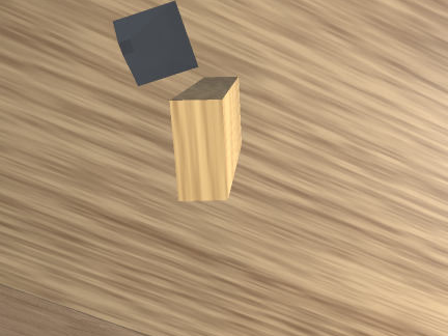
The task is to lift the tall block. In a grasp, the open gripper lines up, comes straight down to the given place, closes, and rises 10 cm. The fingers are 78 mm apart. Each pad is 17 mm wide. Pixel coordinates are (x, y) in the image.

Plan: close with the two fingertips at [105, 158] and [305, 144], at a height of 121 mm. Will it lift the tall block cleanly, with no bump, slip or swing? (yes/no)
no
